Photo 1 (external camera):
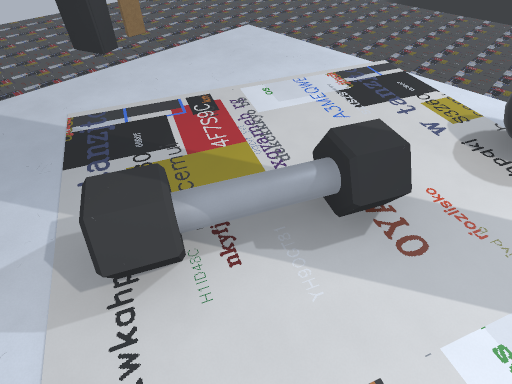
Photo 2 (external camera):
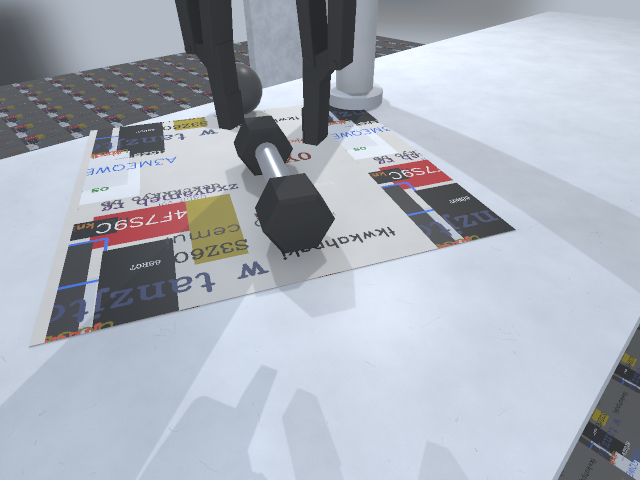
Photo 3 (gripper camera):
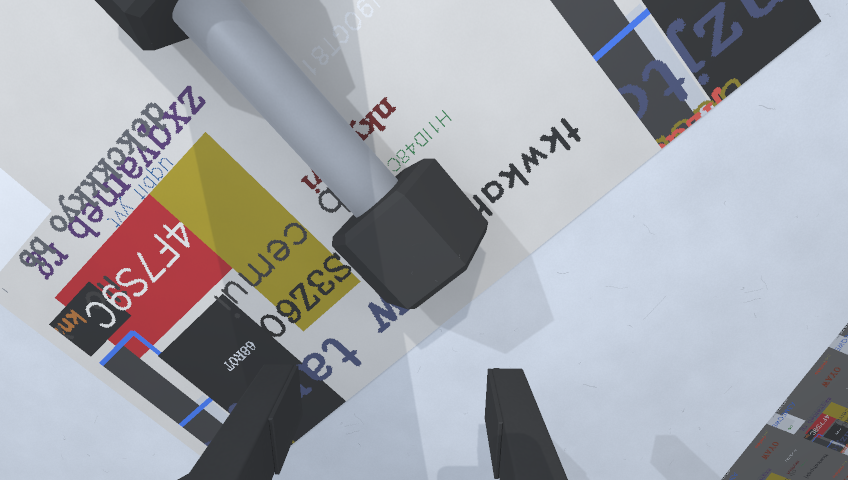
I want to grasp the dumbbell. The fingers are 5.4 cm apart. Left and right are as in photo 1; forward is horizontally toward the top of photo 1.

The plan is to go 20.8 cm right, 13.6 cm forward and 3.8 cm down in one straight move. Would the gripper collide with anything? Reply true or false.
false
